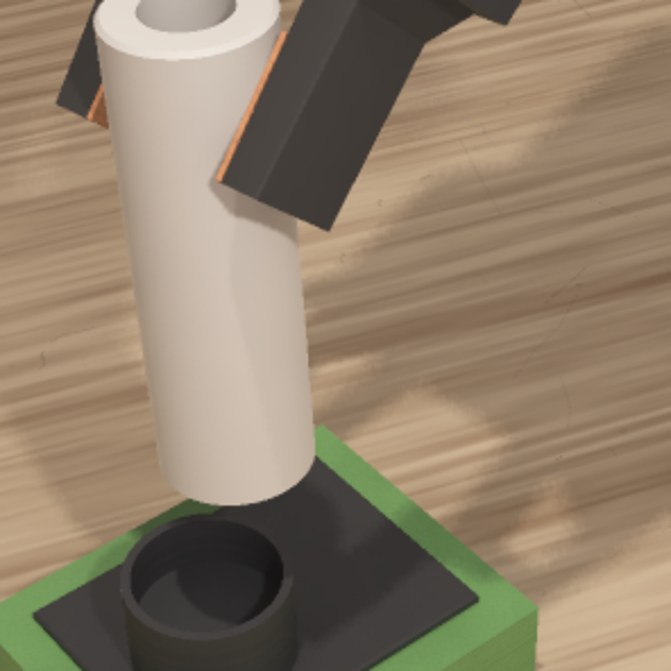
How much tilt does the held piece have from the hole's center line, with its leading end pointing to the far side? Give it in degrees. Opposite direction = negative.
-3.5

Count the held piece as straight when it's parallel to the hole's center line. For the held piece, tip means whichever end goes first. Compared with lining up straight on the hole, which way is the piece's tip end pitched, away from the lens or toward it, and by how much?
Toward the lens, 3.5°

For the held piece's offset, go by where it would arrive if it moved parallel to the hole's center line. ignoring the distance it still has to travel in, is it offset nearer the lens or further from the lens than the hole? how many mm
further from the lens, 9.0 mm

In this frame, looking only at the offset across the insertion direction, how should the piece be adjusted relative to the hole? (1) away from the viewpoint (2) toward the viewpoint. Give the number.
2
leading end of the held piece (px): (237, 453)
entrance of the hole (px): (206, 574)
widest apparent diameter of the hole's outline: 154 px
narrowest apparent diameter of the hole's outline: 111 px
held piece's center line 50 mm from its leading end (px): (213, 250)
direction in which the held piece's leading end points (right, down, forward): [0.06, 0.75, 0.66]
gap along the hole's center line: 25.7 mm
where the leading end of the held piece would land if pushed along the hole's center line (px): (244, 540)
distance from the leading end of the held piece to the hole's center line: 12.4 mm
